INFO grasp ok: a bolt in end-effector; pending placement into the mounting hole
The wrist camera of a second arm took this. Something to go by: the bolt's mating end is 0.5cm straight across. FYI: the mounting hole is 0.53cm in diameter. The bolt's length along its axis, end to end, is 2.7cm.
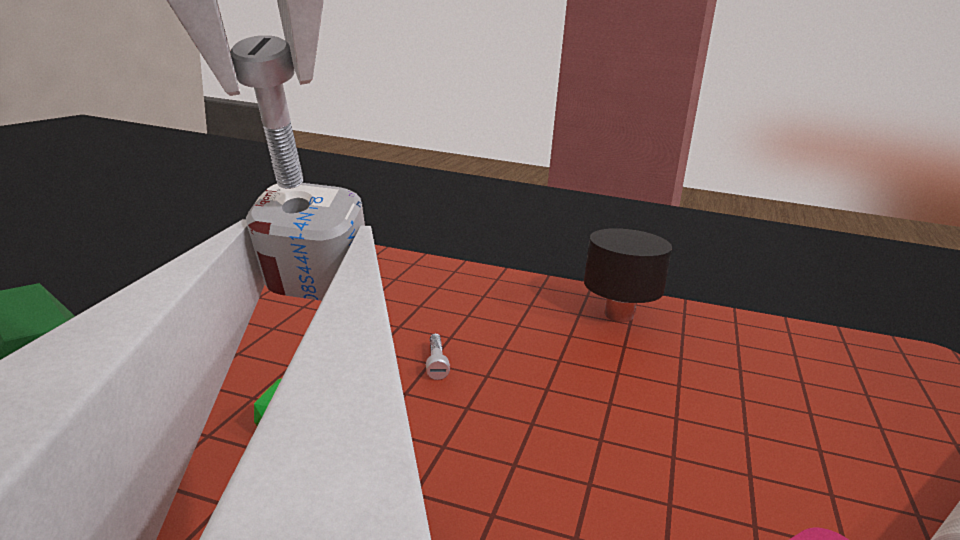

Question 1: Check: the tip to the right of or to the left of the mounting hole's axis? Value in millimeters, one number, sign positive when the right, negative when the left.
0.0

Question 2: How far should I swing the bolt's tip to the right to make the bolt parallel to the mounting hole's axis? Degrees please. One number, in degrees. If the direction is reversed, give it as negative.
0
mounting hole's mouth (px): [294, 201]
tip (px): [290, 181]
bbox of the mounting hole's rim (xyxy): [281, 193, 308, 210]
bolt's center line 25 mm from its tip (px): [262, 57]
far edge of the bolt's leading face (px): [288, 174]
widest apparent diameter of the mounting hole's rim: 28 px
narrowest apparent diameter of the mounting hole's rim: 16 px
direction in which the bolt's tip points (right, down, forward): [-0.01, 0.73, 0.68]
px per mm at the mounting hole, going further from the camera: 3.0
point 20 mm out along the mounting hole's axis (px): [273, 110]
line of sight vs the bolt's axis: 56°
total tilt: 0°
